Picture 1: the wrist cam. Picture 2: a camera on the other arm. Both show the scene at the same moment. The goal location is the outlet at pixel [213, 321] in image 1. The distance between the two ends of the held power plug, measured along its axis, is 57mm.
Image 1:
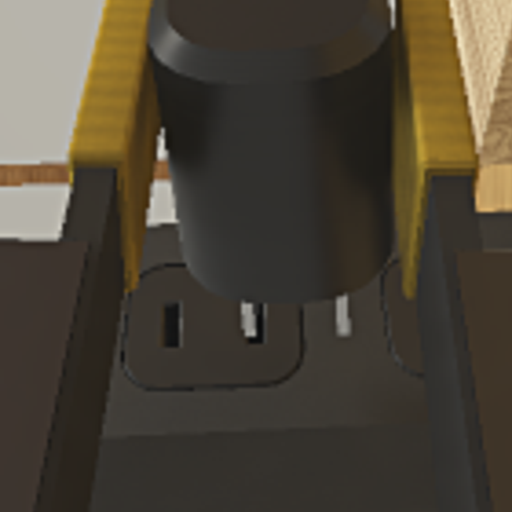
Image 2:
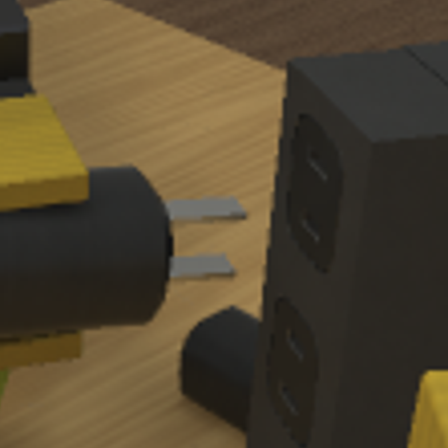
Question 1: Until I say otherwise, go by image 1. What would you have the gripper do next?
Swing the held power plug's back end 3.3 deg right, pivoting on its tip. Roll it 3.0 deg counterclockwise, as seen from its back end. Move the held power plug 1.20 cm left and 0.79 cm away from the camera. Then push it straight in.
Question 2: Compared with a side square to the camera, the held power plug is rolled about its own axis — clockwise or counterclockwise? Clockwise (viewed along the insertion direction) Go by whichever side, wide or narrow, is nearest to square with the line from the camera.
Clockwise
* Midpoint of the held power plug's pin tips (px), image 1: (297, 317)
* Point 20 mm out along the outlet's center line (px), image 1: (208, 231)
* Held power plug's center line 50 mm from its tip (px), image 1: (272, 33)
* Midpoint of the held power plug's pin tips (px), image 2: (236, 237)
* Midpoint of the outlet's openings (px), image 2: (313, 193)
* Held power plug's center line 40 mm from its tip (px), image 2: (35, 252)
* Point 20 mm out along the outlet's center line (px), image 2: (211, 204)
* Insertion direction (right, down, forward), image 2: [0.97, -0.10, 0.23]
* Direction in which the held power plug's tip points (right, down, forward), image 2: [0.96, -0.06, 0.28]
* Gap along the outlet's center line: 1.11 cm
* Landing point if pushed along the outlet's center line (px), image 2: (290, 230)
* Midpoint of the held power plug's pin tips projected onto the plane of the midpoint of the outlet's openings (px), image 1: (297, 366)
